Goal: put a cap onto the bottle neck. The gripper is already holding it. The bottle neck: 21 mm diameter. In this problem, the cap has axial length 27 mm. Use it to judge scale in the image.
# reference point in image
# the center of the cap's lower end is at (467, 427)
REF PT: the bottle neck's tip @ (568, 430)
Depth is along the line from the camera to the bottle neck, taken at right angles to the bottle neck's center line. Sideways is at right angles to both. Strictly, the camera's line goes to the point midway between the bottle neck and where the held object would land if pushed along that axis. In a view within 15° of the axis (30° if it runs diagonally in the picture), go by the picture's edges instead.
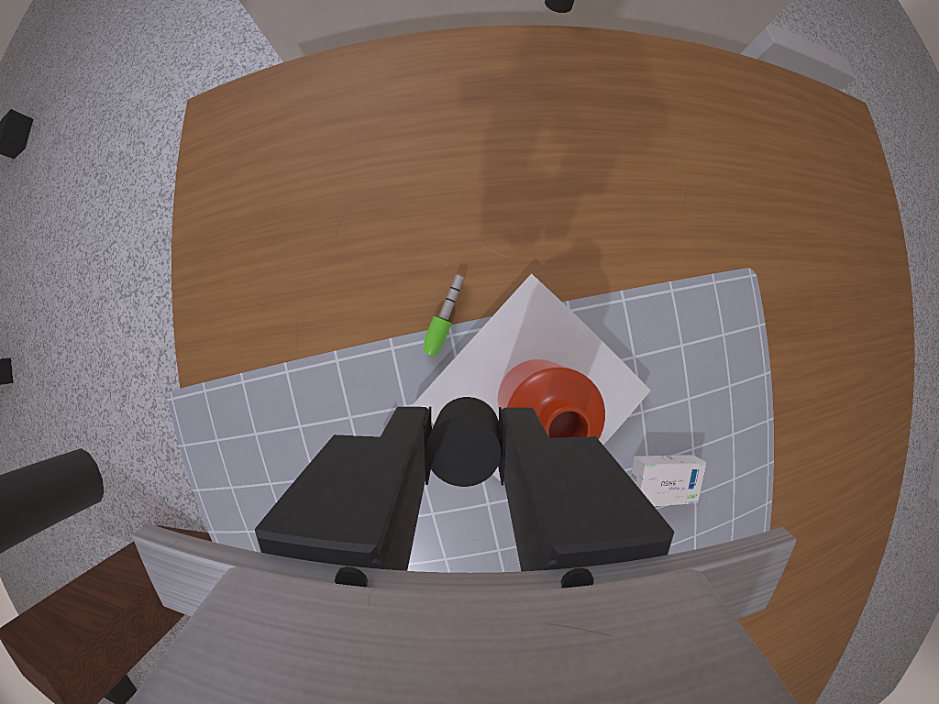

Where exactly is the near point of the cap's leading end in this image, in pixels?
(452, 399)

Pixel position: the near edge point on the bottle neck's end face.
(558, 410)

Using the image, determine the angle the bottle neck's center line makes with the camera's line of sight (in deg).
20

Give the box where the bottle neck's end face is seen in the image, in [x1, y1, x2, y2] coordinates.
[545, 407, 591, 453]

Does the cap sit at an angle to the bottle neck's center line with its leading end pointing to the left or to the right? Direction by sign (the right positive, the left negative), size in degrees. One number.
4

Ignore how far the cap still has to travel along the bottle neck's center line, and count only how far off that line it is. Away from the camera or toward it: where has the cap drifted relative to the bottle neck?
Toward it

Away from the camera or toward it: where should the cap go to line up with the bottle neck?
Away from it

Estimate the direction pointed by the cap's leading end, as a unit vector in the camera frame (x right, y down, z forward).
[0.05, -0.13, 0.99]

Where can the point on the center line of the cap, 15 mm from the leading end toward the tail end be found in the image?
(465, 440)

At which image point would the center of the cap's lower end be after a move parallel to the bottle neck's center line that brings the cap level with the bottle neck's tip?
(467, 421)

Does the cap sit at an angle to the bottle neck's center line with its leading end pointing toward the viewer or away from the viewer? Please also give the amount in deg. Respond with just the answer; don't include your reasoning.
3° toward

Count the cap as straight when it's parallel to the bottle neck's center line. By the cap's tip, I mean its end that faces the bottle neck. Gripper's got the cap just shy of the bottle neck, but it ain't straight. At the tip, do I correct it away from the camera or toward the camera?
Away

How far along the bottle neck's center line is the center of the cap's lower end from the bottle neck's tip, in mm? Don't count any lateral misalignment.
10.3 mm
